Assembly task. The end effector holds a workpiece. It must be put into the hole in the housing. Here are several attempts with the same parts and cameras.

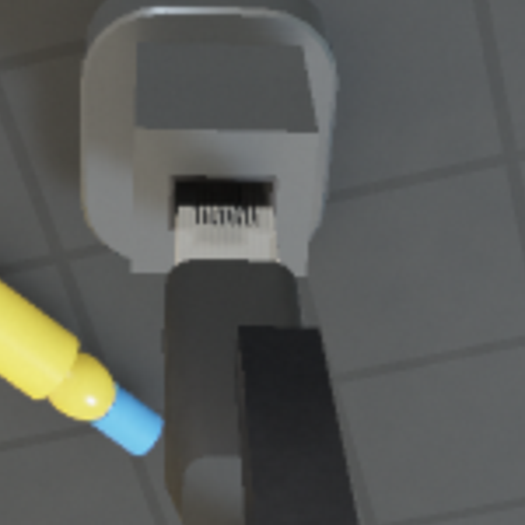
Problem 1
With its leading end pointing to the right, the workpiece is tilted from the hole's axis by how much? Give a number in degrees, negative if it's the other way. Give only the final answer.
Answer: 0.0
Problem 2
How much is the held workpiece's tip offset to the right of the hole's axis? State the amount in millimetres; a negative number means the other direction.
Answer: 0
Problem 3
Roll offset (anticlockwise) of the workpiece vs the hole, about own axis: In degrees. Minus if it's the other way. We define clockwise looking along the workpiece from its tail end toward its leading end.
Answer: 0.0
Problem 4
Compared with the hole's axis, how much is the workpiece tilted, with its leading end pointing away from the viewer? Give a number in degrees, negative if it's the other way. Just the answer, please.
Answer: 0.0
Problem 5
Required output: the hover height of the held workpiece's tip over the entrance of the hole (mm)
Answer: 5 mm

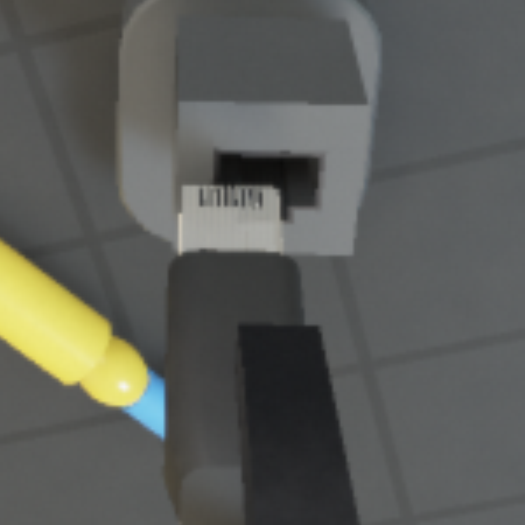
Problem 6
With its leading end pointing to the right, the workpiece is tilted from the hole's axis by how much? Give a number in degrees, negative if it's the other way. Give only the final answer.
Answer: 1.5
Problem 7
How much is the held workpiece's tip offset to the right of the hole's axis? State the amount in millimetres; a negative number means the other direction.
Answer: -5
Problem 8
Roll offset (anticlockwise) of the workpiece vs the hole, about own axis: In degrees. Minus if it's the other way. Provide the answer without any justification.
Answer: 0.0
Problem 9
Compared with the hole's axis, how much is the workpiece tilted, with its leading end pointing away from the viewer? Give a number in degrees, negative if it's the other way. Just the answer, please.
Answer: -5.5
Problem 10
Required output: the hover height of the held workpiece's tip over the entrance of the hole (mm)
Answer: 2 mm

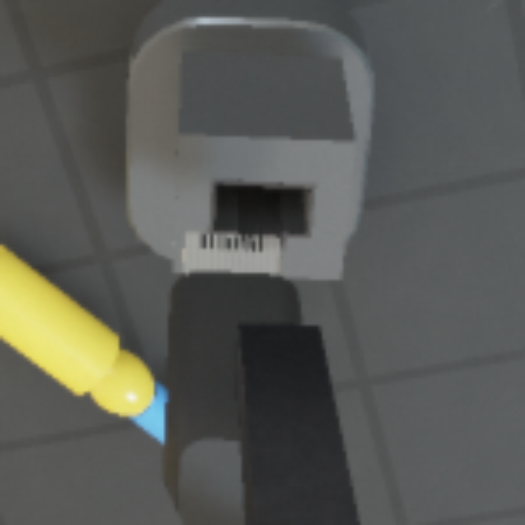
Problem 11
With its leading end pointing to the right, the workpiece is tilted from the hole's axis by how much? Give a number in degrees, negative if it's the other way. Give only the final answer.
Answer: -0.6
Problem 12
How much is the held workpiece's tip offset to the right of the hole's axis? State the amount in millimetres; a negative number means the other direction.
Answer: -4
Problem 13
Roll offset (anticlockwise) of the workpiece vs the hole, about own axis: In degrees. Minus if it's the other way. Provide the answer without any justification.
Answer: 0.0
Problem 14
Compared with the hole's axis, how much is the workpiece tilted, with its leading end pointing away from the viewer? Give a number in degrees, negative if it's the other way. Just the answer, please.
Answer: 7.1
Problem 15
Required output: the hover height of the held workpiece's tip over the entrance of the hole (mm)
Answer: 11 mm

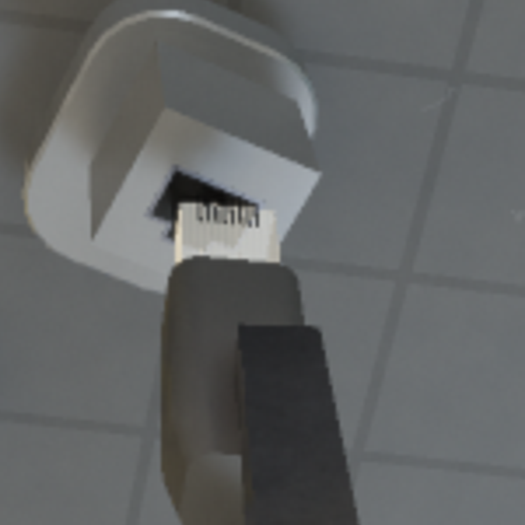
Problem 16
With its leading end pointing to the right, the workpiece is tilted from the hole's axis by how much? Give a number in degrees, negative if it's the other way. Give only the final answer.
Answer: 3.6
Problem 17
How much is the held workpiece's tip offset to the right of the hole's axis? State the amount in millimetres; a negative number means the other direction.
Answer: 2
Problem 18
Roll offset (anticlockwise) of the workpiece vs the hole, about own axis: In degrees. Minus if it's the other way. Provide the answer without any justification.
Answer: 20.2
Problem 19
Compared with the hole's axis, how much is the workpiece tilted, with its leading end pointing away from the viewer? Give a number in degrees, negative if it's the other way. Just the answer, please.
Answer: -5.1
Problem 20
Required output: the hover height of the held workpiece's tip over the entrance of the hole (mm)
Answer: 10 mm

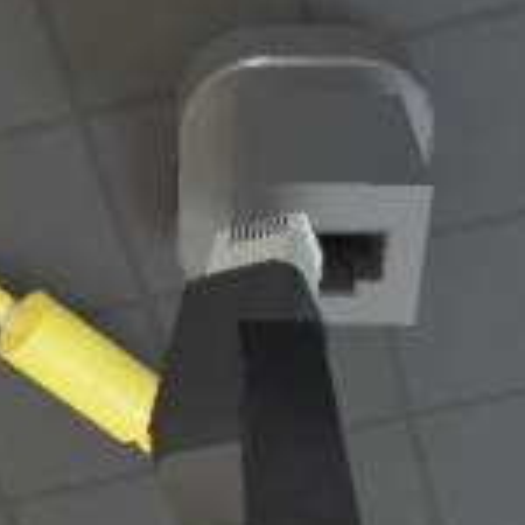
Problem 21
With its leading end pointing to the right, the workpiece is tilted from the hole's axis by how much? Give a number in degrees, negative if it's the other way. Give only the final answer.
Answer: 10.6
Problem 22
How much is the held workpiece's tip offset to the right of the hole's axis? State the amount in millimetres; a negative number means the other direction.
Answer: -8
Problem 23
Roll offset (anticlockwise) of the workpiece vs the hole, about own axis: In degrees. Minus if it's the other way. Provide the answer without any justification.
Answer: 24.5
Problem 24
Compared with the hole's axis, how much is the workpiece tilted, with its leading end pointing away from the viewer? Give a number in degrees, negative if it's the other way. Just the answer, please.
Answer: 5.4
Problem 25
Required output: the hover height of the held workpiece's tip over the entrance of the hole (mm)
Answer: 4 mm
